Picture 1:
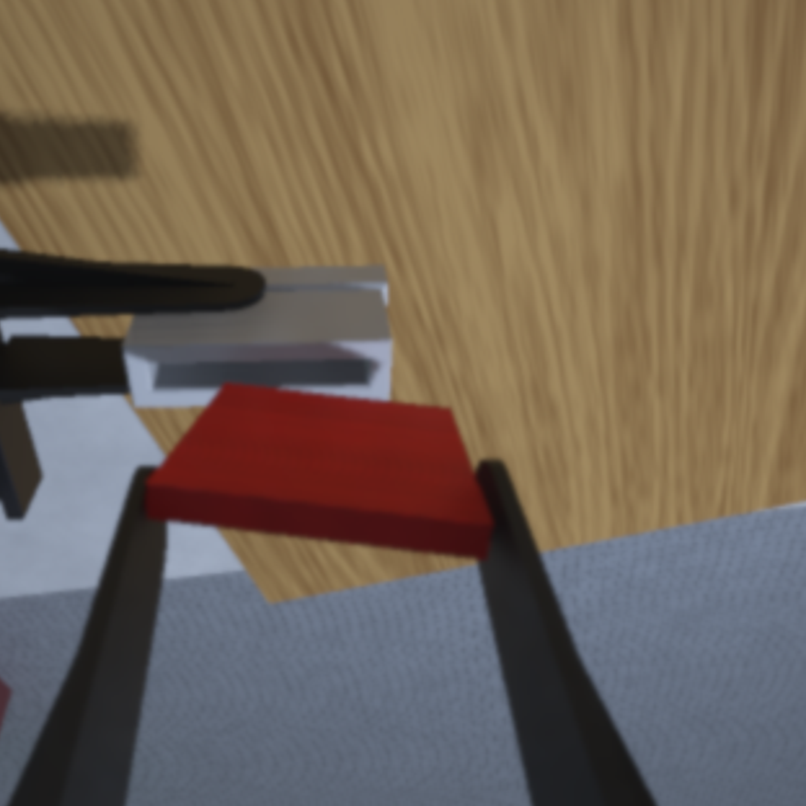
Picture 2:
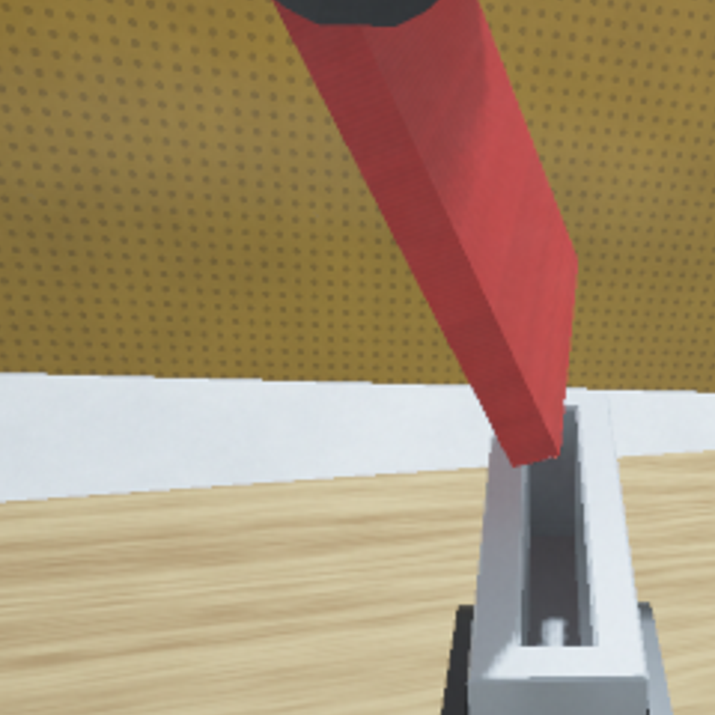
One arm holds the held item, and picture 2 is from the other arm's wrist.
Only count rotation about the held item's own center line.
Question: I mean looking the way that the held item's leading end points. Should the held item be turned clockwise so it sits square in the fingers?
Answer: no
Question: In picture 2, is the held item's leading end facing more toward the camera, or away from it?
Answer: away
